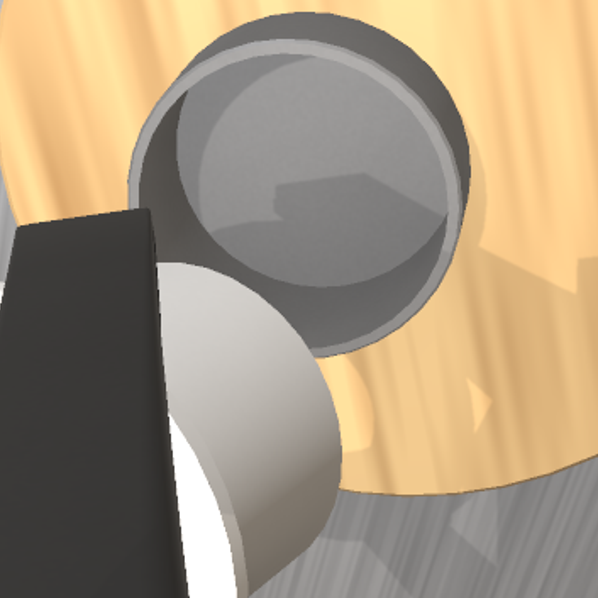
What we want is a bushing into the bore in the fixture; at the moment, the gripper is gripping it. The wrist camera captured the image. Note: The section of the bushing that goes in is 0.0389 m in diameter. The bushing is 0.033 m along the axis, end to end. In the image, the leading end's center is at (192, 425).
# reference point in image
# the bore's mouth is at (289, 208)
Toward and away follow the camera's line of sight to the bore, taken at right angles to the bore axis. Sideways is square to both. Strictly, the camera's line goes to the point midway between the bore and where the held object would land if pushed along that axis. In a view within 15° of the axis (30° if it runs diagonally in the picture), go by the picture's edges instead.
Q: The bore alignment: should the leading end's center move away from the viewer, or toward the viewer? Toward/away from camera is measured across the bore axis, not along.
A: toward

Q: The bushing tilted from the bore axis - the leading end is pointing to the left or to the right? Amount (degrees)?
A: right, 20°

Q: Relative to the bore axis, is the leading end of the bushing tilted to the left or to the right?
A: right

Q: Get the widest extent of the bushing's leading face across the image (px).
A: 335 px

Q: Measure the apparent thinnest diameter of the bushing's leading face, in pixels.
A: 257 px

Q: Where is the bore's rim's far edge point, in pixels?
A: (229, 332)

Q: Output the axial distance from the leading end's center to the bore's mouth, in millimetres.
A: 35 mm

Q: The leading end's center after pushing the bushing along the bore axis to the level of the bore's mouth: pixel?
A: (250, 303)

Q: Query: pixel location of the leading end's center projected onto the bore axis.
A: (234, 319)

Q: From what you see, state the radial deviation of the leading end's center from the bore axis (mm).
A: 15 mm
